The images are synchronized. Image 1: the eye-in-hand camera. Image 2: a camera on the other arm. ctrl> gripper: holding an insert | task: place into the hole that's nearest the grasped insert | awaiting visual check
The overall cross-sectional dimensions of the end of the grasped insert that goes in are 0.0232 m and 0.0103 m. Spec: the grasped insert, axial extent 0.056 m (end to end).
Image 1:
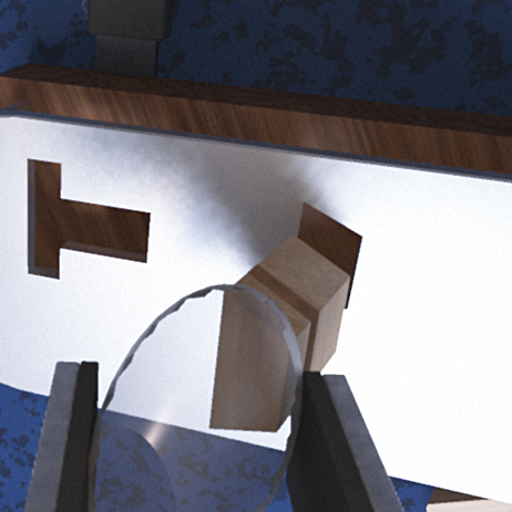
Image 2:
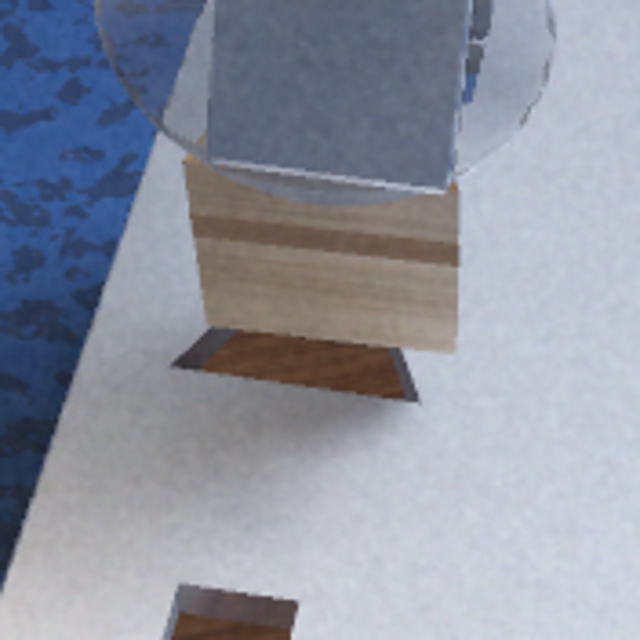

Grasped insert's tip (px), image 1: [315, 303]
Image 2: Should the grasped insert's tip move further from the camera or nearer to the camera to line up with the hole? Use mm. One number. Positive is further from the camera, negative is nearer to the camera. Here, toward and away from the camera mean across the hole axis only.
1.3
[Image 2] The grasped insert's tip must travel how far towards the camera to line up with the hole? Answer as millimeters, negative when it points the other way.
-1.3
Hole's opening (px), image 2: [305, 346]
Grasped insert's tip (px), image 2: [339, 293]
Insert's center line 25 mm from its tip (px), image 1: [253, 371]
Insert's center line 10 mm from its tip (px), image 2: [336, 233]
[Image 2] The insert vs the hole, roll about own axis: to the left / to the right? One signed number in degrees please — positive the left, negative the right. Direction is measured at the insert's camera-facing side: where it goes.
-1
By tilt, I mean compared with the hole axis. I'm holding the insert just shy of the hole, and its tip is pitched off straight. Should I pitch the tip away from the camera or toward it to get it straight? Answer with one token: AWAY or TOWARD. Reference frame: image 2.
TOWARD
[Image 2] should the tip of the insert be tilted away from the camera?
no
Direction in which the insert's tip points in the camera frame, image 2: [0.05, 0.34, 0.94]
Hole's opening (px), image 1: [324, 268]
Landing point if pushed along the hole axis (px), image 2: [336, 357]
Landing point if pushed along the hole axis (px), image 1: [316, 283]
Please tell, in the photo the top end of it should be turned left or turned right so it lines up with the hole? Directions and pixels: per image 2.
right
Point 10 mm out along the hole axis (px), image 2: [308, 263]
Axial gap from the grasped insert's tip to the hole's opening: 7.7 mm
